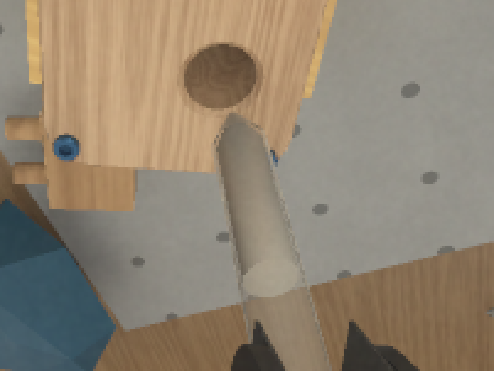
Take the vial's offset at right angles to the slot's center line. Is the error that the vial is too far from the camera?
Yes
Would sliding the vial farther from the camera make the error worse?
Yes
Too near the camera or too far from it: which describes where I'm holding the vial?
Too far from it.
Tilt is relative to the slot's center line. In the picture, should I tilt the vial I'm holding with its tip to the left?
No
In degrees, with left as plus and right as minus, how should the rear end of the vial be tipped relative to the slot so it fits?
+7°
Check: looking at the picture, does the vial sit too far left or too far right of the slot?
Too far right
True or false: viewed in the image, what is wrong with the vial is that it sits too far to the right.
True
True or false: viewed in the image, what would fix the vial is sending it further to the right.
False
